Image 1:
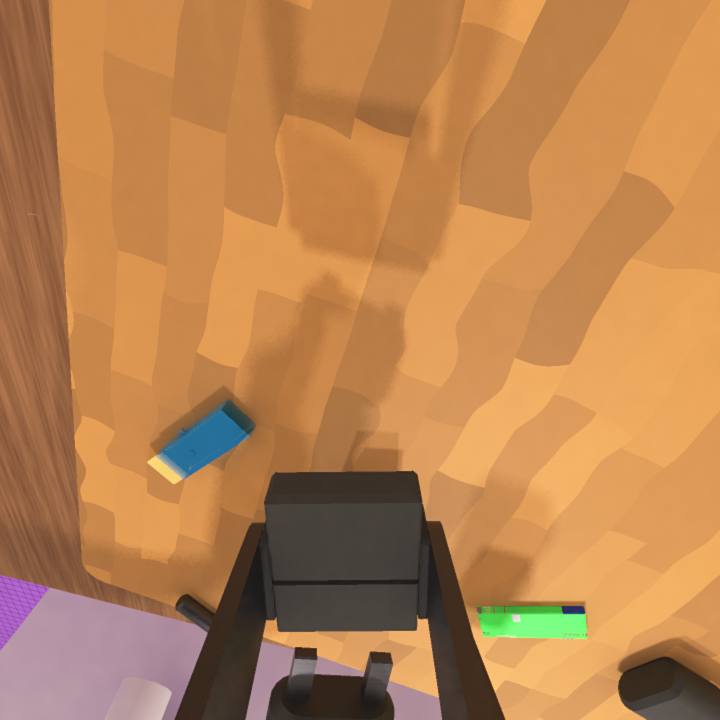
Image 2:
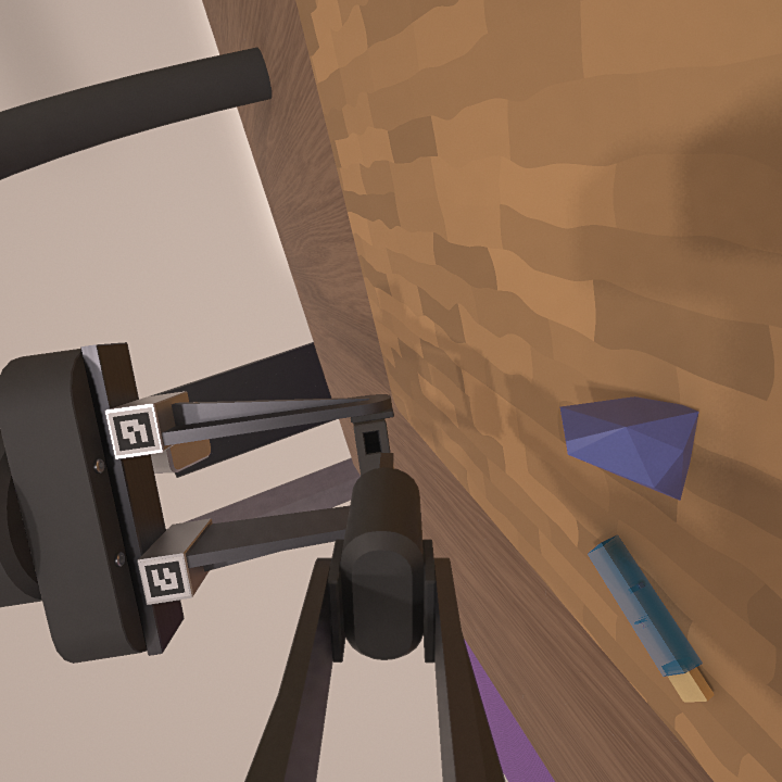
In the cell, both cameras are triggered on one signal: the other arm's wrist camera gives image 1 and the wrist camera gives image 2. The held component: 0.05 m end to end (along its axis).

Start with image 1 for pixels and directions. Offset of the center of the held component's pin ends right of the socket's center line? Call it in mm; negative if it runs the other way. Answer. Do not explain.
-1
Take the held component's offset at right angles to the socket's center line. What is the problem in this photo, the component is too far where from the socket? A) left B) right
A
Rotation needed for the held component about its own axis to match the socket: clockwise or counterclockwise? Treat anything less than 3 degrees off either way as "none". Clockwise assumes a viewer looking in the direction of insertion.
Counterclockwise
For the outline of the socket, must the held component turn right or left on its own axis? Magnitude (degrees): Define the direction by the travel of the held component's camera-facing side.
Left, 7 degrees
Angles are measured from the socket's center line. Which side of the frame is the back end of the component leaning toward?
Left
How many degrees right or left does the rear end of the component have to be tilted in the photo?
13° right.
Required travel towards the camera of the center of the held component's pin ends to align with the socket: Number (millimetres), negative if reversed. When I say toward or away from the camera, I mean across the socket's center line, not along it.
2
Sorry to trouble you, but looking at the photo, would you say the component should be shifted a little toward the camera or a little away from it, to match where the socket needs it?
toward
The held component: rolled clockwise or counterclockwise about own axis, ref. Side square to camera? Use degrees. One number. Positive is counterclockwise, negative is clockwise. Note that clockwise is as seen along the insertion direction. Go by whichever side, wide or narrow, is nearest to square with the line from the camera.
-16
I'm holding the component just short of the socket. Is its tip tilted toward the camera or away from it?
Away from the camera.
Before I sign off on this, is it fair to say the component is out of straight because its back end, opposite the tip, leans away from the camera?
No
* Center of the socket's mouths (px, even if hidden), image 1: (347, 613)
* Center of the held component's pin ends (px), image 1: (344, 654)
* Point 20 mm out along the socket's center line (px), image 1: (349, 665)
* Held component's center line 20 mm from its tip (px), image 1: (331, 708)
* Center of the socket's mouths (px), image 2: (376, 473)
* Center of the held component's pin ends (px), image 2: (388, 492)
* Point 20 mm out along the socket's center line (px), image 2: (380, 490)
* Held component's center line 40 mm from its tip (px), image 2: (384, 578)
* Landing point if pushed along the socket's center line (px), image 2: (383, 475)
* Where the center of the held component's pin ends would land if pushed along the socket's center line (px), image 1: (342, 606)
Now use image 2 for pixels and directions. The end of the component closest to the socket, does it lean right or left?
It leans right.
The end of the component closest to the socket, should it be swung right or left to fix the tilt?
It should be swung left.
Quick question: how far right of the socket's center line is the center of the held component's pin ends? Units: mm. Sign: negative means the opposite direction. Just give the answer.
2
